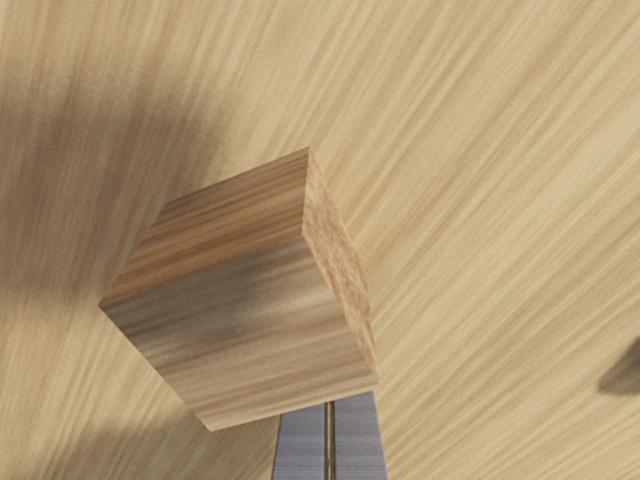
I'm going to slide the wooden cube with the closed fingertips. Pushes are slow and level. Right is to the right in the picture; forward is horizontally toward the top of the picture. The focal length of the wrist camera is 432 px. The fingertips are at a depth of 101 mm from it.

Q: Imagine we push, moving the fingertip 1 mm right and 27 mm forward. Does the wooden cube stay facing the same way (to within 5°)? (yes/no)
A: no

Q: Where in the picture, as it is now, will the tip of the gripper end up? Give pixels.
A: (336, 291)

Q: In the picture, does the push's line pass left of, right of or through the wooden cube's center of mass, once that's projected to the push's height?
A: Right of it
